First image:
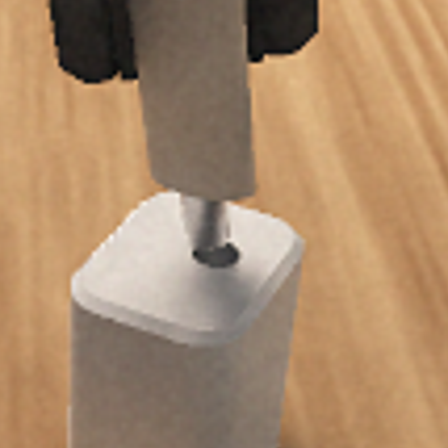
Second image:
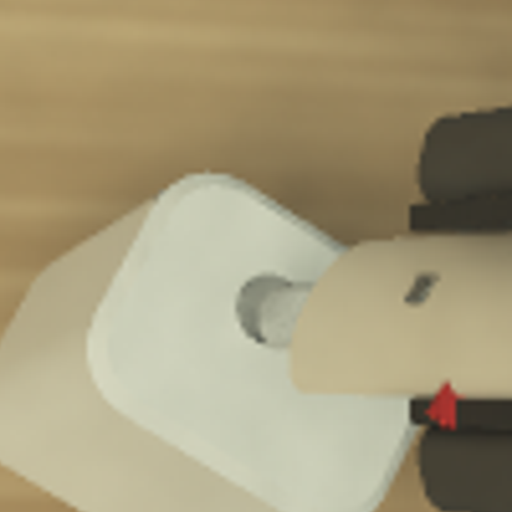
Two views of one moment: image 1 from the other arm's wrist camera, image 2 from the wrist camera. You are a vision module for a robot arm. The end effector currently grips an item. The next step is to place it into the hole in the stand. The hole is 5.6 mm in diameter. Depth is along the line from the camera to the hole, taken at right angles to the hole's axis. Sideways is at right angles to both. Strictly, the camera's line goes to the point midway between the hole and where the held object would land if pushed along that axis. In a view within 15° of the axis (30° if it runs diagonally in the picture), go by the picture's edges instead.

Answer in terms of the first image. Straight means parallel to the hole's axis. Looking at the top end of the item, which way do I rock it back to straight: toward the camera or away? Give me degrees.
Away from the camera, 7°
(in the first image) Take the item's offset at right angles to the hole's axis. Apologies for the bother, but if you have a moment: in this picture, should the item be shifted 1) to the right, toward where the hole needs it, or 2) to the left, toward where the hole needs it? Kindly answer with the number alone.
1
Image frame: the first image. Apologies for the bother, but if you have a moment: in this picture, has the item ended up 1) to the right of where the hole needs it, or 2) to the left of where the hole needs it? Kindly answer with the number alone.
2
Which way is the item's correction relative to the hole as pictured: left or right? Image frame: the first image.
Right
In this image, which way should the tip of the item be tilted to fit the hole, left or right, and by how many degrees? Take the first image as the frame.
Left, 8 degrees
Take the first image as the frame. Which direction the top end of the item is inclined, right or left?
It is inclined to the left.
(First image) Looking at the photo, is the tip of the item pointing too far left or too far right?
It's pointing too far right.
